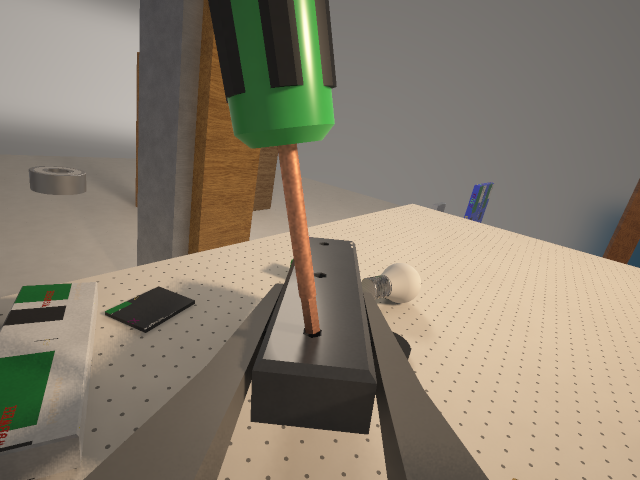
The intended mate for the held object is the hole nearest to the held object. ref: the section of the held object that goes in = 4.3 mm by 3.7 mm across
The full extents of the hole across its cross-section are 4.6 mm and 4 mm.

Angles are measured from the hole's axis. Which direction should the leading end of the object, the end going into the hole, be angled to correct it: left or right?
left

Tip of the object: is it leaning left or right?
Right.

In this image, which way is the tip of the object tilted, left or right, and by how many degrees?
Right, 12 degrees
